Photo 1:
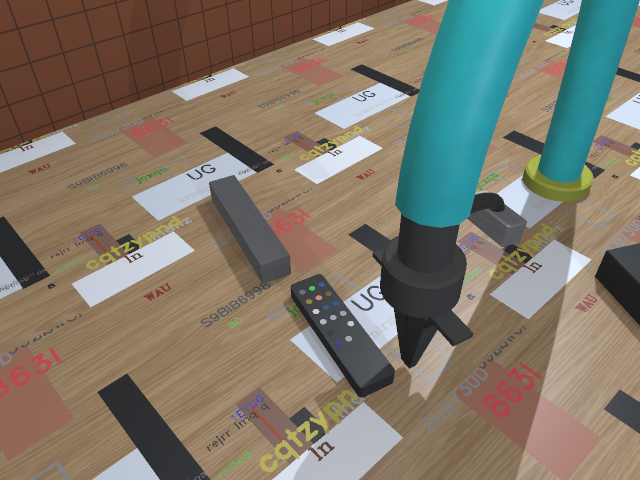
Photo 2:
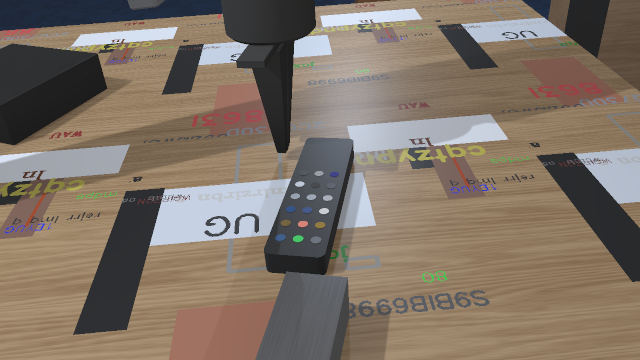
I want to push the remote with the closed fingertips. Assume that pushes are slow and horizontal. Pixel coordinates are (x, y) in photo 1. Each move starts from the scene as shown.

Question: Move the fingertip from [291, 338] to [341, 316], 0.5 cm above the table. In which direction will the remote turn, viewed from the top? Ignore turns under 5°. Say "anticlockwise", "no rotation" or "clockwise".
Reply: clockwise

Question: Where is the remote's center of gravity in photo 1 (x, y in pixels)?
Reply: [338, 330]

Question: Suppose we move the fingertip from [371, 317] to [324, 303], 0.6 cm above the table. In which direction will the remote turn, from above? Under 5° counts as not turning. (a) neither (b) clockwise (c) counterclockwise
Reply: c

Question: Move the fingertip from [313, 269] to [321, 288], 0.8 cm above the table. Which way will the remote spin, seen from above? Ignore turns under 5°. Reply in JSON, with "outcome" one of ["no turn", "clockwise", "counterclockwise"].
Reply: {"outcome": "no turn"}

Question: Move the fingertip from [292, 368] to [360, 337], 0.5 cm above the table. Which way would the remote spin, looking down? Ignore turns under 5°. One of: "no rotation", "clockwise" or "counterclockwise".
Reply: counterclockwise

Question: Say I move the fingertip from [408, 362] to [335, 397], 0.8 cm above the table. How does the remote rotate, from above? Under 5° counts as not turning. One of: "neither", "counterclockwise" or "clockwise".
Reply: clockwise

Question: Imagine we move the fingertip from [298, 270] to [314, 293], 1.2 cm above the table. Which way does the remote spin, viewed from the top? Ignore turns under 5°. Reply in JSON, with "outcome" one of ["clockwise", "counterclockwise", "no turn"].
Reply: {"outcome": "no turn"}
